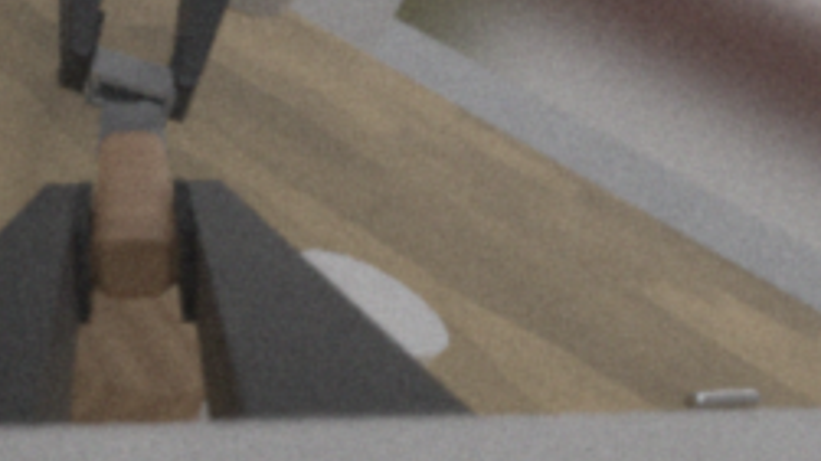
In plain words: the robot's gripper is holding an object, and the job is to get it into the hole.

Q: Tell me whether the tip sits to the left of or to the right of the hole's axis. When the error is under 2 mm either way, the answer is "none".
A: none

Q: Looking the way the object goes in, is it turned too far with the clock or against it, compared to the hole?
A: Against it

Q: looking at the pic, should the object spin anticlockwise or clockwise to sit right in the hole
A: clockwise

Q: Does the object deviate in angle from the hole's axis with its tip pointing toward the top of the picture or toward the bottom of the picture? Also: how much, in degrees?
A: 1° down

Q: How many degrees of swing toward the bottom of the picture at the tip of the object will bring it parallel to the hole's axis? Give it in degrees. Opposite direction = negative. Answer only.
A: -1
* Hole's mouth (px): (129,99)
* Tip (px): (130,103)
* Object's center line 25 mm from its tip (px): (131,125)
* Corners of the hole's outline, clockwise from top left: (100,82), (163,101), (158,116), (95,98)
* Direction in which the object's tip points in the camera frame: [0.00, -0.32, 0.95]

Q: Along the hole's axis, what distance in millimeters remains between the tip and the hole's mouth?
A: Unclear from nearly end-on: about 0 to 19 mm. A look from the side would help.
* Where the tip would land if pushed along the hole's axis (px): (131,92)
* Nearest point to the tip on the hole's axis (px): (129,110)
